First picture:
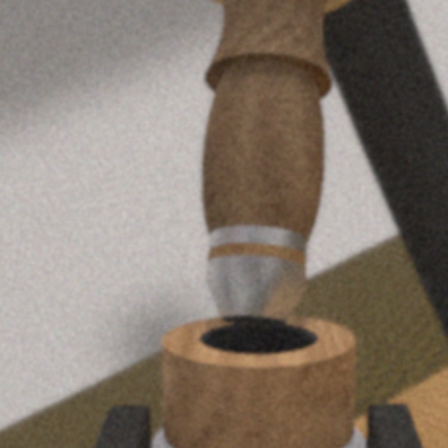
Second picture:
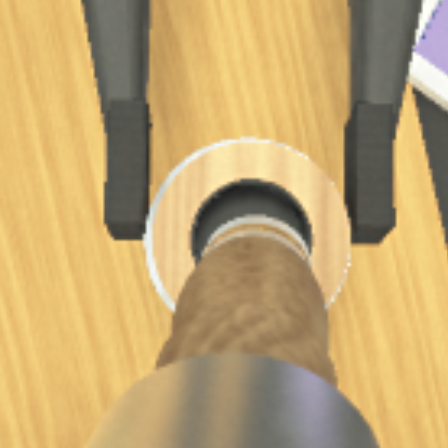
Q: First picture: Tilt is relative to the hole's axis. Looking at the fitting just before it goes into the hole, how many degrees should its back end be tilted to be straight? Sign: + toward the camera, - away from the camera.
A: +24°

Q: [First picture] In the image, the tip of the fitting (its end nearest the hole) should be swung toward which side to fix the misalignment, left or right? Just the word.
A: right

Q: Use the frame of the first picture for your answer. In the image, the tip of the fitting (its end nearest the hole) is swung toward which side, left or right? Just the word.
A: left

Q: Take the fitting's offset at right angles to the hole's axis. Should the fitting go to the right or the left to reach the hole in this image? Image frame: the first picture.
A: The right

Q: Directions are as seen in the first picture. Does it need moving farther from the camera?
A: No.
